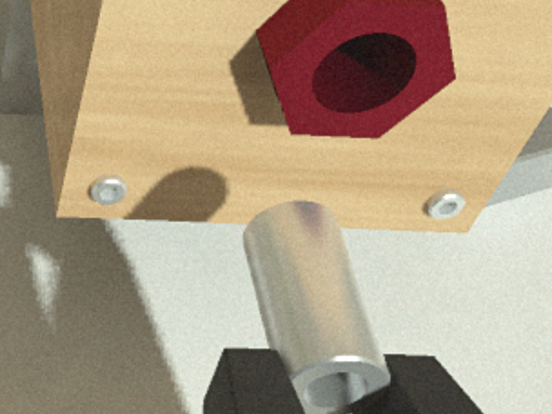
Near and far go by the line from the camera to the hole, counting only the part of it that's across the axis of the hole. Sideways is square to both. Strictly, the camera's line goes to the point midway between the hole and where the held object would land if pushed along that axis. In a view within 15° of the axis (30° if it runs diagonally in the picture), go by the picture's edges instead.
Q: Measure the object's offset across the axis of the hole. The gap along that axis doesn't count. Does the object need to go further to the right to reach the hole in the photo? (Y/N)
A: Y
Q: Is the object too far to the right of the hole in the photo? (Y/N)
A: N
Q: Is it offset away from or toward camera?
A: Away
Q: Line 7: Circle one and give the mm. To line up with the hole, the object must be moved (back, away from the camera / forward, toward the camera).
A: Forward, toward the camera, 7.2 mm
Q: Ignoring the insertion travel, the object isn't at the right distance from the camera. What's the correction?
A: Bring it closer to the camera.
